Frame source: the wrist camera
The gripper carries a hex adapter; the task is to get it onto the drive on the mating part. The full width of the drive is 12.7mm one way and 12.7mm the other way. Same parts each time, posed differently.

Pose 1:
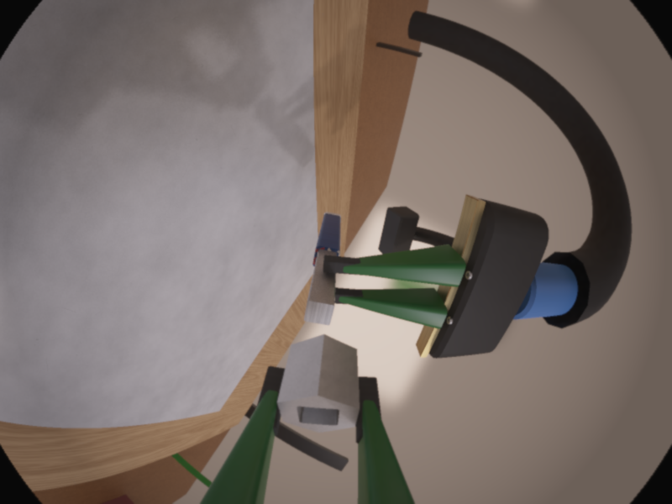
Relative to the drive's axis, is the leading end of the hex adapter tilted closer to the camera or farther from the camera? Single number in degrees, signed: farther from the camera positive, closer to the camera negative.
0
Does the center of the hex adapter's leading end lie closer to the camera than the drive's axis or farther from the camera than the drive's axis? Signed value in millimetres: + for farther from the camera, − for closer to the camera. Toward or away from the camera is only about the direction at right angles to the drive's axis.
2.7
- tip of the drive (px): (318, 313)
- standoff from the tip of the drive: 24.6 mm

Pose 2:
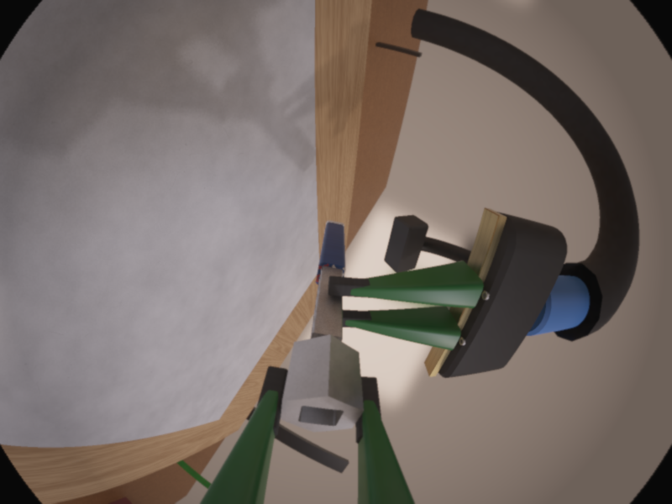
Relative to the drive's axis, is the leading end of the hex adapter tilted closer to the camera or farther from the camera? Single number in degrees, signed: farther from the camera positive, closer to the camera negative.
0
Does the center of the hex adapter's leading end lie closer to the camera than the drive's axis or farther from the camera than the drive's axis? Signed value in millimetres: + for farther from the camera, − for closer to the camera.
-0.1
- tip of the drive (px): (325, 345)
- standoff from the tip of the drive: 7.6 mm

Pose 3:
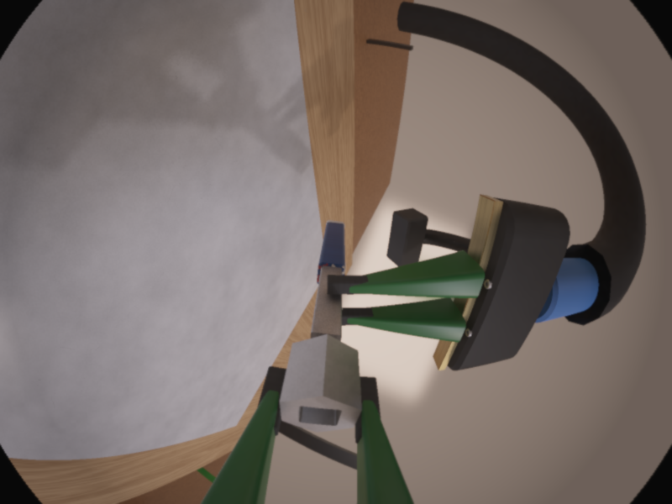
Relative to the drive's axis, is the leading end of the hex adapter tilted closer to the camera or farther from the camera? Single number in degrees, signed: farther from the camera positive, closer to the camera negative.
0
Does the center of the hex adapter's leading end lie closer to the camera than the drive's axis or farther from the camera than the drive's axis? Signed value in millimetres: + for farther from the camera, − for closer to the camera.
0.0
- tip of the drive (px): (325, 344)
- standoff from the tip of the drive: 8.0 mm

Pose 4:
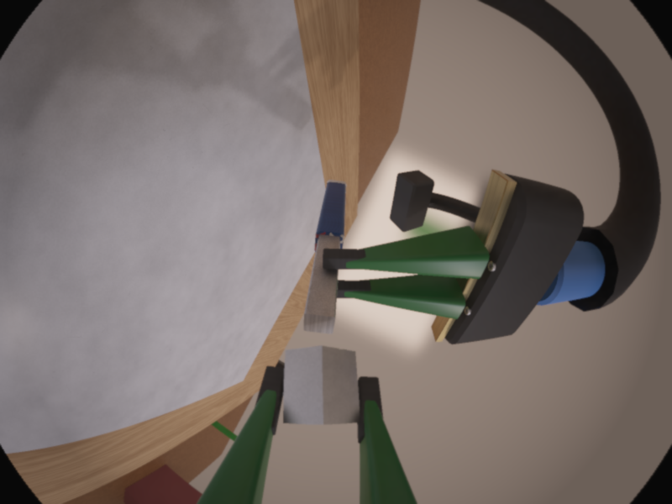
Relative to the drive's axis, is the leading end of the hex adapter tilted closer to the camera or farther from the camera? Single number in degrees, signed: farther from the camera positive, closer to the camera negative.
-13
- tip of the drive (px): (318, 324)
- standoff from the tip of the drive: 14.8 mm

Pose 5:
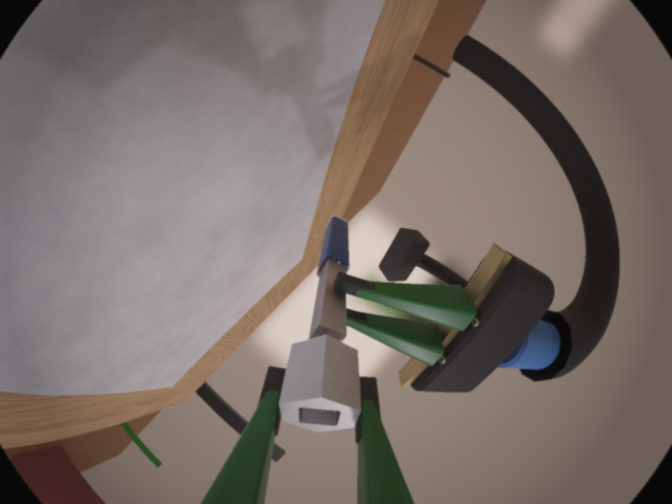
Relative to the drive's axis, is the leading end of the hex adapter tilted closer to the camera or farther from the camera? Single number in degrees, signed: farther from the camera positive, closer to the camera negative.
0
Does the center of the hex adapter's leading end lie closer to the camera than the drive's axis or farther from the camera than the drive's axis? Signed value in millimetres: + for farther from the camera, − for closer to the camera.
1.4
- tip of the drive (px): (326, 339)
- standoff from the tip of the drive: 9.3 mm

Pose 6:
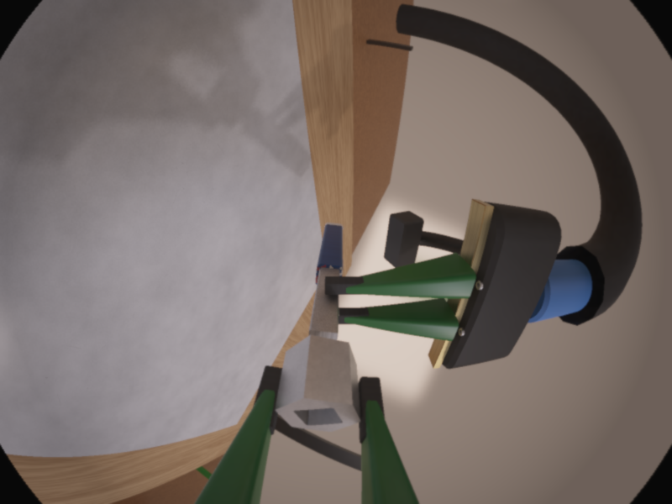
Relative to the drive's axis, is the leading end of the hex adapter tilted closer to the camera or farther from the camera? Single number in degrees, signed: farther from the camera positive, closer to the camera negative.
-2
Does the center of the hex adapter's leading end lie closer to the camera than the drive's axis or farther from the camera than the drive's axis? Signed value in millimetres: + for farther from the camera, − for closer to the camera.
-4.2
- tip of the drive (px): (322, 341)
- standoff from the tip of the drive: 13.2 mm

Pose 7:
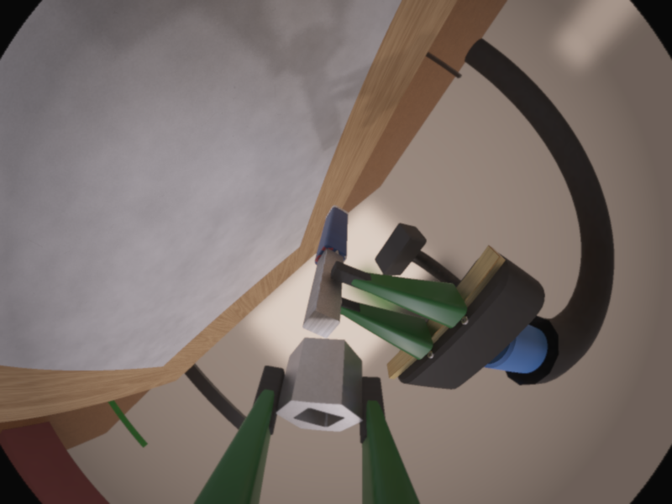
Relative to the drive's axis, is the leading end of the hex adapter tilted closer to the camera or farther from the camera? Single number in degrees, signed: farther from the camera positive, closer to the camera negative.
-1
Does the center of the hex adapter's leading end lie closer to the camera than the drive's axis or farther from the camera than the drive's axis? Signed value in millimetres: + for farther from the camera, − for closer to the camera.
2.2
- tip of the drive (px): (320, 325)
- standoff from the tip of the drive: 16.0 mm

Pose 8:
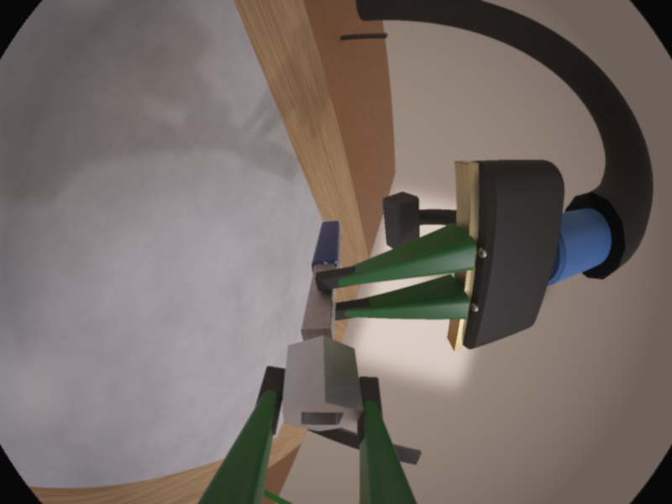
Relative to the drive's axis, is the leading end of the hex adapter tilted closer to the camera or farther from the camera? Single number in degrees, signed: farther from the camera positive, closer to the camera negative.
-5
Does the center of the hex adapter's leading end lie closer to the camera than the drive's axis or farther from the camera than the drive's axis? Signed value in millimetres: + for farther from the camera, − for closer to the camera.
-0.5
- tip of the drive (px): (317, 339)
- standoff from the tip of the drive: 10.3 mm
